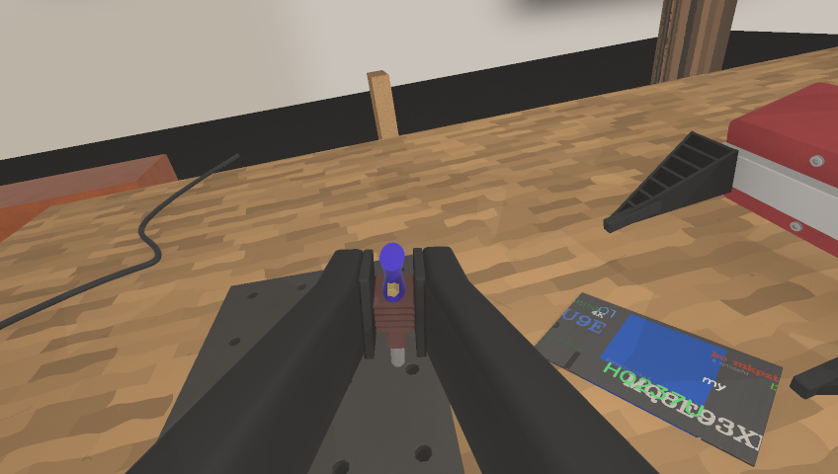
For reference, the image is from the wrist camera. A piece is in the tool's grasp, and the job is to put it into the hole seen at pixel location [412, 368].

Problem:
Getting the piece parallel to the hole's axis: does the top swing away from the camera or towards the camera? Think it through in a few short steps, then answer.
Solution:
If it were straight, the piece would be seen about 43° from end-on
It's seen about 33° from end-on
Its top leans 43 - 33 = 10° towards the camera, so its tip points away from the camera
Final answer: away
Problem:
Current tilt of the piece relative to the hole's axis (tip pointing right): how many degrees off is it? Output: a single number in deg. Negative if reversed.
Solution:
-5
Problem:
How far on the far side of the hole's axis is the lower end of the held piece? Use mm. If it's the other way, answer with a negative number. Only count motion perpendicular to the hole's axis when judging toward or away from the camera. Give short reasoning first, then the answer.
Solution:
Tip at x=398, y=361, hole at x=412, y=368
Gap along the axis ≈ 14.0 mm
Pushed straight in, it lands at x=404, y=390
Its miss has a component of 19.4 px towards the camera
Scale that way ≈ 2.31 px/mm
Offset = 19.4 / 2.31 = 8.4 mm
Final answer: -8.4
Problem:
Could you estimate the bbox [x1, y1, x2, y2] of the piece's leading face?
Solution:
[392, 356, 403, 366]
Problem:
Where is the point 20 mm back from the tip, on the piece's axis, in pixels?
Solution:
x=396, y=322
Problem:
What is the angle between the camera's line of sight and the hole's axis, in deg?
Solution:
42
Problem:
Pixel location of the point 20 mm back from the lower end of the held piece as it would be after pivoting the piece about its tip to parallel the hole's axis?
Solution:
x=387, y=314
